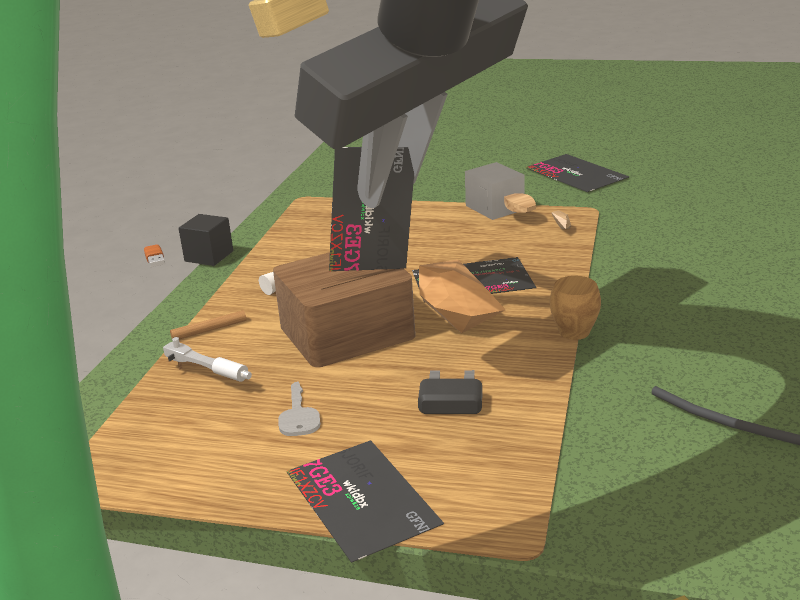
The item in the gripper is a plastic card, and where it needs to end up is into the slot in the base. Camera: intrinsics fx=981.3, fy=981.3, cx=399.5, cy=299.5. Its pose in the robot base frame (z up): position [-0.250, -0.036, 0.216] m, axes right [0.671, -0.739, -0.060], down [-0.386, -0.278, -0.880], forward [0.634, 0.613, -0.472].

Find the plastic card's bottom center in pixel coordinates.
(367, 269)
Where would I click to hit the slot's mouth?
(358, 279)
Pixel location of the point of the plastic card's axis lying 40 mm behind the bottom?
(371, 214)
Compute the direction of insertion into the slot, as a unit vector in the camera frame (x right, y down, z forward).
[0.06, 0.88, 0.47]
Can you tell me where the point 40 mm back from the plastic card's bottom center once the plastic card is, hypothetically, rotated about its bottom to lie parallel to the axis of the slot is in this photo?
(363, 215)
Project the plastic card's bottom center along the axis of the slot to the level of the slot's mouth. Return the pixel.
(368, 275)
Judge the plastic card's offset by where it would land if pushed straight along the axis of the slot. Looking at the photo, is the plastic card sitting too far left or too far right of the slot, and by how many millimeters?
Too far right, 7 mm
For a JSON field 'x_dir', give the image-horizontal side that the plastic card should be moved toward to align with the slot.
left
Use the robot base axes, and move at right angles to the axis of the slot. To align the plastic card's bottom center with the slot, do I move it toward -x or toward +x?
-x
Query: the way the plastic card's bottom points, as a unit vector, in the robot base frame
[-0.13, 0.06, -0.99]
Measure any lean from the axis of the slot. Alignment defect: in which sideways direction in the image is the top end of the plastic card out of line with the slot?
Right
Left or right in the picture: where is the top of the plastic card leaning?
Right
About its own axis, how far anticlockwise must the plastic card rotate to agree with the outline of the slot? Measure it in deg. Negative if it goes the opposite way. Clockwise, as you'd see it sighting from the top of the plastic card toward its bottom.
+11
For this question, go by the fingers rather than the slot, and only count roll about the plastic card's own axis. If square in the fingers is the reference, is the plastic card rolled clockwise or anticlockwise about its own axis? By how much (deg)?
Clockwise, 31 deg
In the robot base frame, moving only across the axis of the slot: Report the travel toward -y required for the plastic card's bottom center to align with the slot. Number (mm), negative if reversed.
-2
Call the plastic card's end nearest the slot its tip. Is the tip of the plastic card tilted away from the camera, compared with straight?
No
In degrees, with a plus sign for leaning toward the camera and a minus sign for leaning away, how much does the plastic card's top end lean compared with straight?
-3°
